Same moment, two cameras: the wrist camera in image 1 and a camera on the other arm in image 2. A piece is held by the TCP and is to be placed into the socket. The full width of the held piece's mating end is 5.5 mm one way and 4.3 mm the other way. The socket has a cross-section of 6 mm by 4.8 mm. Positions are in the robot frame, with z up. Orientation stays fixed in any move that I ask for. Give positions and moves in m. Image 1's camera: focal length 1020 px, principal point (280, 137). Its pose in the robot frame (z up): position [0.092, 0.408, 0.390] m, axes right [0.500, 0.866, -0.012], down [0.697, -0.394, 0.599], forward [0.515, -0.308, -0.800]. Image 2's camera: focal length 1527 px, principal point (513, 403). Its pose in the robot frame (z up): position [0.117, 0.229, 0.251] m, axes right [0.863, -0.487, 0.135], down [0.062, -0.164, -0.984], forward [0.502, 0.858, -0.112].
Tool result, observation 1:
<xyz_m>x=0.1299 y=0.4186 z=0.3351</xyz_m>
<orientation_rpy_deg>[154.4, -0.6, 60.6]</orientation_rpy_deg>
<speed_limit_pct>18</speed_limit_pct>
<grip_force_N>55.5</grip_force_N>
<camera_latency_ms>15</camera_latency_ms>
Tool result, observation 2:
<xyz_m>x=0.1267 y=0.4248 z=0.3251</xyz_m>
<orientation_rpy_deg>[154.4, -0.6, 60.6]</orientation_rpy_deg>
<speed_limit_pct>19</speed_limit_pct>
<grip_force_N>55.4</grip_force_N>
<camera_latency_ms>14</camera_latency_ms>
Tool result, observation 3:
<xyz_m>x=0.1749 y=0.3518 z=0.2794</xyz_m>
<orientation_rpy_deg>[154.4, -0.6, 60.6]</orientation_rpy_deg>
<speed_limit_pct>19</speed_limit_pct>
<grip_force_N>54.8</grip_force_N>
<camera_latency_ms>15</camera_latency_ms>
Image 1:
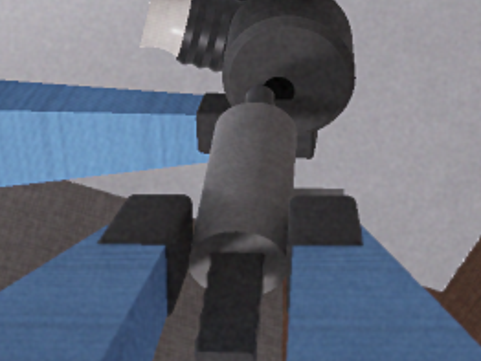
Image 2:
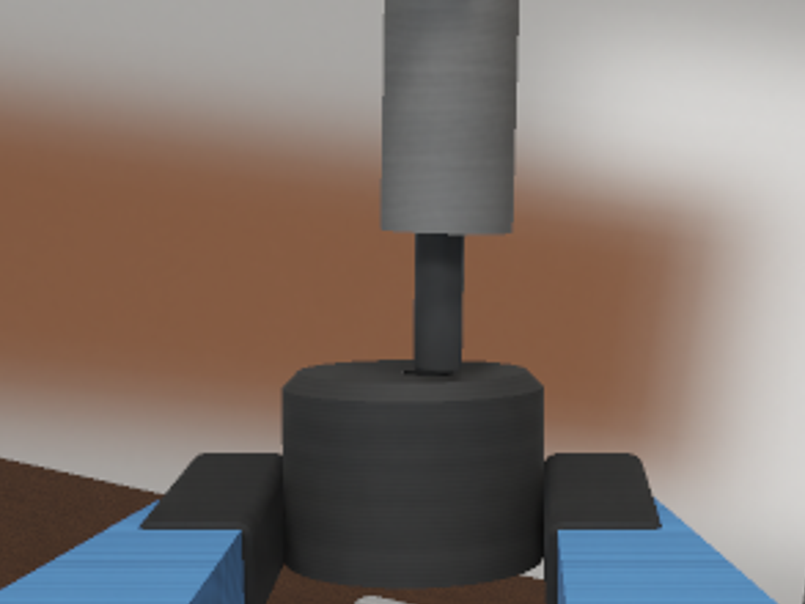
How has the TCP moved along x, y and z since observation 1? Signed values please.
x=0.0450 y=-0.0668 z=-0.0557
